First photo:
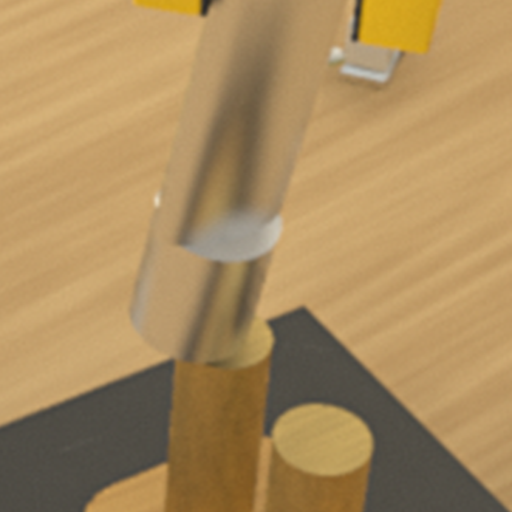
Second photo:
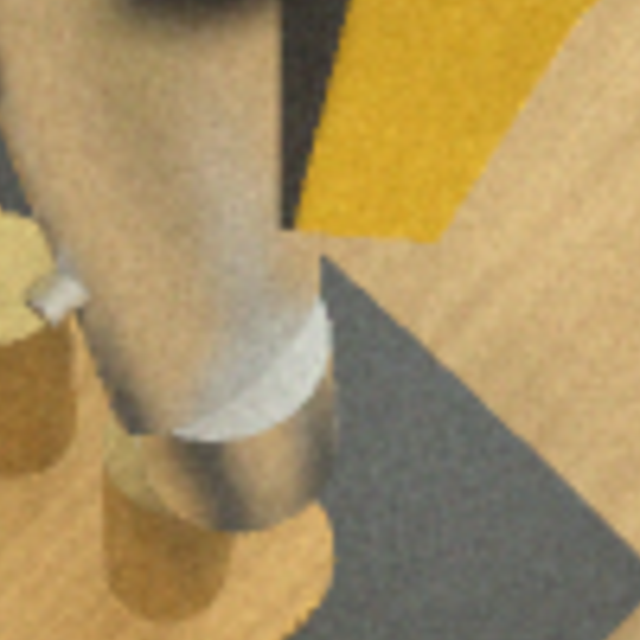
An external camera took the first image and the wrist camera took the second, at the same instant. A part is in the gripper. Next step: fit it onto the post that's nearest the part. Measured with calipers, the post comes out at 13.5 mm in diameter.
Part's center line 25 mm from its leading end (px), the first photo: (223, 195)
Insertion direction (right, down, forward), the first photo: [0.01, 0.80, 0.60]
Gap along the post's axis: 2.0 mm
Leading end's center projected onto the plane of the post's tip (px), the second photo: (238, 449)
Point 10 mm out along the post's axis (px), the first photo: (230, 284)
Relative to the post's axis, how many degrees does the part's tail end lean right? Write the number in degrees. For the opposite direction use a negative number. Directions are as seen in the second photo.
-9
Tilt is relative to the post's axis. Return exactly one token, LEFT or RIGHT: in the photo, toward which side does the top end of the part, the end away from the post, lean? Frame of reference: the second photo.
LEFT
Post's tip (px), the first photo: (225, 336)
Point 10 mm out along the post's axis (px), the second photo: (180, 405)
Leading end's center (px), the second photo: (239, 442)
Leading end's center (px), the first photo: (189, 317)
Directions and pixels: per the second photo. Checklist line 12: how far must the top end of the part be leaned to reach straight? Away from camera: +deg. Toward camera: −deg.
-2°
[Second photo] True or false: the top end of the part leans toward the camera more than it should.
False
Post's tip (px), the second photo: (177, 444)
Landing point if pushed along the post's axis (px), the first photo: (188, 327)
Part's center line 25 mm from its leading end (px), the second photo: (212, 318)
